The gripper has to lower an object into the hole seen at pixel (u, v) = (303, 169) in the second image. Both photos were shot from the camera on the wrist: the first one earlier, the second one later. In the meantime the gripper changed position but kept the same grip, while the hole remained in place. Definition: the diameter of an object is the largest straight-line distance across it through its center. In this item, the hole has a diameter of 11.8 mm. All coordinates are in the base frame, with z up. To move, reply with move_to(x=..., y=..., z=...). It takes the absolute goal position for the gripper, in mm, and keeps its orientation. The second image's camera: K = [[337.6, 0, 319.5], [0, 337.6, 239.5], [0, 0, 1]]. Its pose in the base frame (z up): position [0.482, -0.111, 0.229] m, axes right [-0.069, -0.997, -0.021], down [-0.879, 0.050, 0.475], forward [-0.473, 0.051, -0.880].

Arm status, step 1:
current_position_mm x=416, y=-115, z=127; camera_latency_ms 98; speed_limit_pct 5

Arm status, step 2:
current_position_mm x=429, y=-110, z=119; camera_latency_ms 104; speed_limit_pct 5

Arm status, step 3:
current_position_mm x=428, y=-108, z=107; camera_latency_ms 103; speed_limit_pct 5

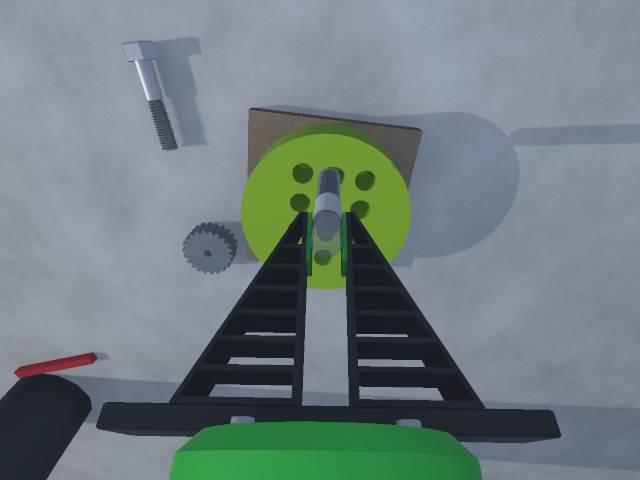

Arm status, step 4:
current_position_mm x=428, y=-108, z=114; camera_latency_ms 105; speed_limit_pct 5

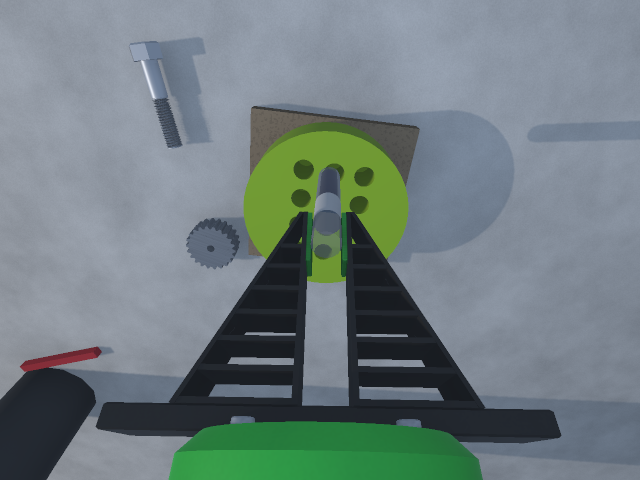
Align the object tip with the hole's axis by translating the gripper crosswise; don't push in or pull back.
move_to(x=424, y=-93, z=114)
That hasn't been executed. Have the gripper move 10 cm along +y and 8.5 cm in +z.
move_to(x=428, y=-8, z=199)
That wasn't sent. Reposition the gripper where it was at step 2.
move_to(x=429, y=-110, z=119)
